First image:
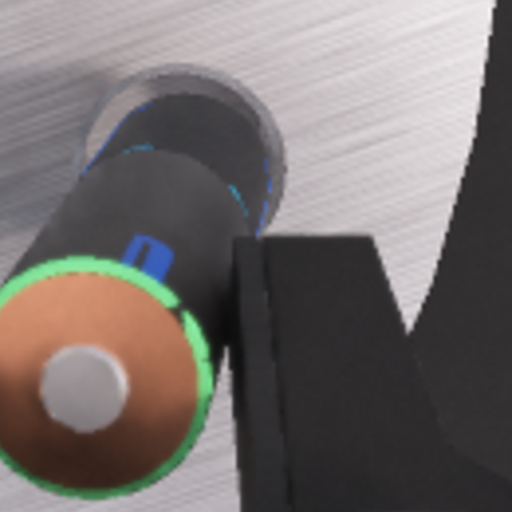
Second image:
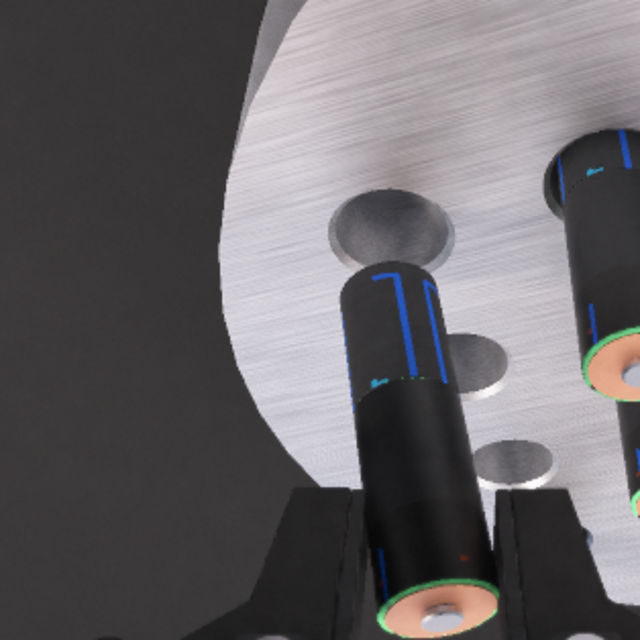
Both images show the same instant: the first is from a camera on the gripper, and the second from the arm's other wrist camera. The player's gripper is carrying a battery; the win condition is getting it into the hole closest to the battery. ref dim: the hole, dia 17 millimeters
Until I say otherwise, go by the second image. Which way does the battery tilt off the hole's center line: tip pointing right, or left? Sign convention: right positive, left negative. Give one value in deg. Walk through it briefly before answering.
Tip at [388, 294]
50 mm back along its center line: [441, 612]
If it were straight, that would be at [373, 618]
The difference has a component of 67.2 px right
At about 8.88 px/mm, that's 67.2 / 8.88 = 7.6 mm
Its back end leans asin(7.6 / 50) = 9° that way, so its tip points left
So: -9

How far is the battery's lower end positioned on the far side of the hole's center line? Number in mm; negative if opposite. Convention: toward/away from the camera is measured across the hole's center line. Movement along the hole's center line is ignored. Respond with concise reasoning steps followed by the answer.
The second image: tip at [388, 294], hole at [391, 237]
The first image: tip at [185, 176], hole at [179, 169]
Let g be the gap along the axis, d the offset away from the second image's camera, and s the offset to the right in the second image
s ≈ -0.1 mm
In the second image it looks 8.3 mm out along the axis: 0.69 g + 0.73 d = 8.3
In the first image it looks 0.7 mm out along the axis: 0.23 g - 0.95 d - 0.22 s = 0.7
Solving: g = 10.2 mm, d = 1.8 mm
So: 1.8

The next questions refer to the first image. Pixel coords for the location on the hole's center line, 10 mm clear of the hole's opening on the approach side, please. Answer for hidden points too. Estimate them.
[183, 196]

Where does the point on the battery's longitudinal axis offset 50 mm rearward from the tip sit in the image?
[86, 382]

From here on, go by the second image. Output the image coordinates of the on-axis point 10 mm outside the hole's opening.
[389, 285]

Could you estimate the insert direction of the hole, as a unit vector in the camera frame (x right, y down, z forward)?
[-0.02, -0.78, 0.63]

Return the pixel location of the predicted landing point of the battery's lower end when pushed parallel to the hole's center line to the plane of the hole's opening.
[391, 245]

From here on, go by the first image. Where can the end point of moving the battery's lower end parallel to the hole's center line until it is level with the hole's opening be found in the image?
[181, 150]
